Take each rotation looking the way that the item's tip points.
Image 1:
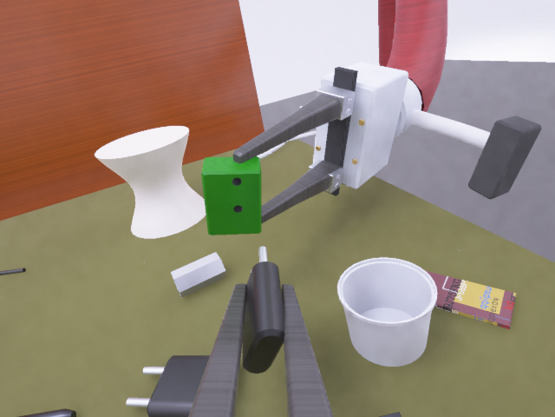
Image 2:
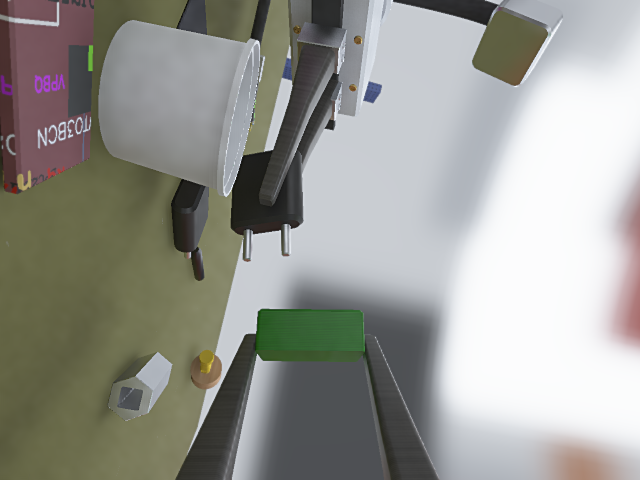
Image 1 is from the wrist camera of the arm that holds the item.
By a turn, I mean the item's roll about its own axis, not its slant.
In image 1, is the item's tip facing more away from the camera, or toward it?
away
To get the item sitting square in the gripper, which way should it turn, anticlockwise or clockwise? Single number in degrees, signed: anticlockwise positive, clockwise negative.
14.1
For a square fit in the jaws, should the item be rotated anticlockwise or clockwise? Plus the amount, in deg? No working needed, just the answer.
14.1° anticlockwise
